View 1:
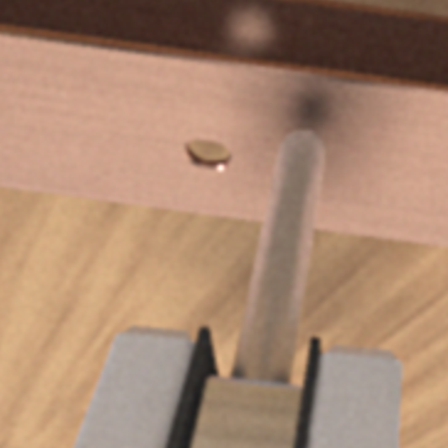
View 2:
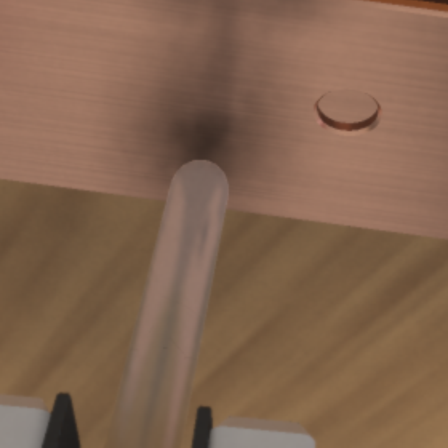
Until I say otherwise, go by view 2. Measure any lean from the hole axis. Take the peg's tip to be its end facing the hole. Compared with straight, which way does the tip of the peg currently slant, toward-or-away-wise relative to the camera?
Away from the camera
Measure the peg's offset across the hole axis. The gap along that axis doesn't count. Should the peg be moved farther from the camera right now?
No
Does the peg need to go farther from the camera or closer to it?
Closer to the camera, by 9.8 mm.
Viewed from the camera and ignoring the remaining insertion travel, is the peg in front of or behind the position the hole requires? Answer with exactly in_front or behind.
behind
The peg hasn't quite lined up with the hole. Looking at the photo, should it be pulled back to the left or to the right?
It should be pulled back to the right.
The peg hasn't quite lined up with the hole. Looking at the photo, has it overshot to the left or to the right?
It has overshot to the left.
